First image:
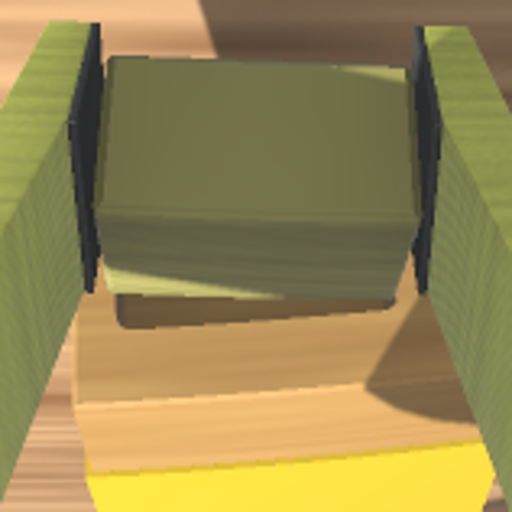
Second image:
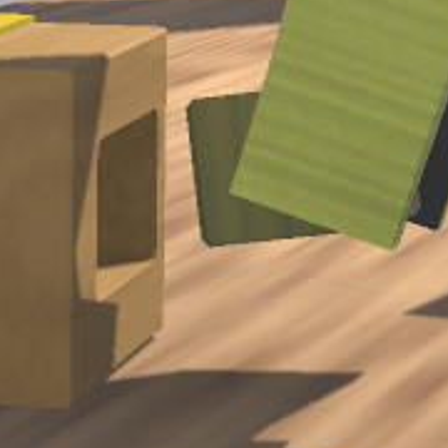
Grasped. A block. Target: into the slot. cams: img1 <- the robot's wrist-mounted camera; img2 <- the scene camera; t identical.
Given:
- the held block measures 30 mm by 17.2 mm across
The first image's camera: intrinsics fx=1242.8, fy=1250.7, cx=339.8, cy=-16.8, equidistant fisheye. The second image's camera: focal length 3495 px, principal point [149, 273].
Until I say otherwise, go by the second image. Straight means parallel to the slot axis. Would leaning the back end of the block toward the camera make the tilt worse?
Yes
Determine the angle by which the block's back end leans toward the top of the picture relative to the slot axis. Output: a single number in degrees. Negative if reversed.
+9
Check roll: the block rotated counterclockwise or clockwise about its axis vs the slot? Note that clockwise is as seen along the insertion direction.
clockwise
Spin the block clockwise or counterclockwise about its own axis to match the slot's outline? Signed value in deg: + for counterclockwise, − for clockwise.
+5
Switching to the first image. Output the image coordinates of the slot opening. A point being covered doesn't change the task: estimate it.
[251, 250]
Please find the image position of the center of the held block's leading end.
[252, 227]
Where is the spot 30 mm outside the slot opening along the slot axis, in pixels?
[247, 80]
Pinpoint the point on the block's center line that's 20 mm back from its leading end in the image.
[259, 134]
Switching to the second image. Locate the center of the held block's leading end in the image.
[223, 168]
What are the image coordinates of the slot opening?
[128, 202]
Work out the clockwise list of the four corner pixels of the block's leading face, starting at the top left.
[185, 108], [243, 101], [258, 225], [201, 240]
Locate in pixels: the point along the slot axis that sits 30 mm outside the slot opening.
[376, 214]
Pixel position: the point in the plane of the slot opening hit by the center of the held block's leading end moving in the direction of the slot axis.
[128, 164]
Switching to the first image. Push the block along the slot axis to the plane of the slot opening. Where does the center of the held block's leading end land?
[253, 283]
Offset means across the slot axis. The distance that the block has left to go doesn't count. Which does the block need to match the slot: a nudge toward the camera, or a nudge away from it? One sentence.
It needs a nudge away from the camera.
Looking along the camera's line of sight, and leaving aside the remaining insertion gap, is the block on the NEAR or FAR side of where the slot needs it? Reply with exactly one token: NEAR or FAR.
NEAR
